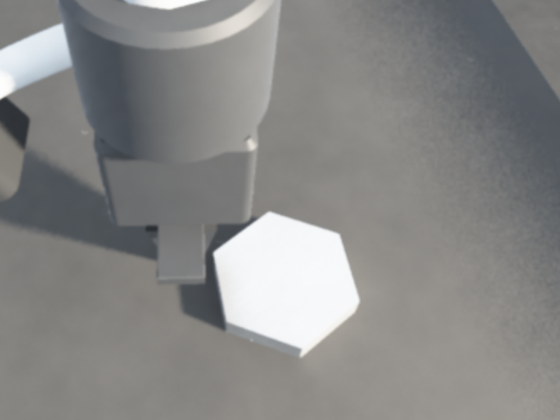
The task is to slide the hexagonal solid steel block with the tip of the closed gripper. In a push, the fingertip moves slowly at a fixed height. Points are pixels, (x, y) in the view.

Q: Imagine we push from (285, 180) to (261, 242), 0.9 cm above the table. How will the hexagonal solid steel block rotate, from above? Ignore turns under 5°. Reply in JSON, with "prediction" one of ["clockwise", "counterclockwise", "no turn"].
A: {"prediction": "counterclockwise"}
